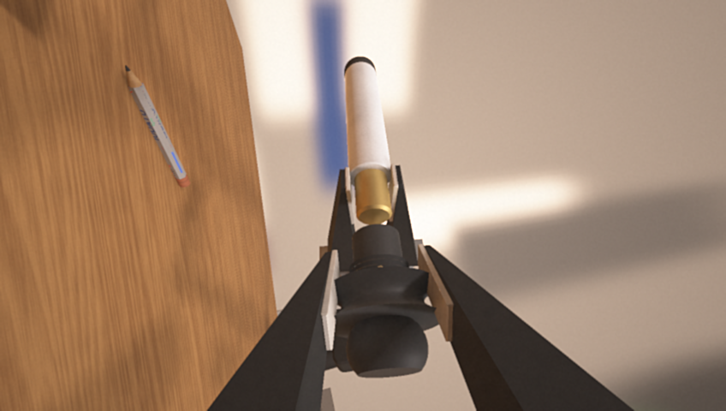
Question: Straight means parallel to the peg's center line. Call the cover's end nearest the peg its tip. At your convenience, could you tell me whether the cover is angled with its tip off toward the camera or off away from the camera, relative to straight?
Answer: Away
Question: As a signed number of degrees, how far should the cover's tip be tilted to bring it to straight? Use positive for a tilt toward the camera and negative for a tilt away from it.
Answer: +2.4°
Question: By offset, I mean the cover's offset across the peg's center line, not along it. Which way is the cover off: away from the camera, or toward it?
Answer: away
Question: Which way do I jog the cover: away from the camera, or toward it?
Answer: toward
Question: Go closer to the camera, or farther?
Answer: Closer.
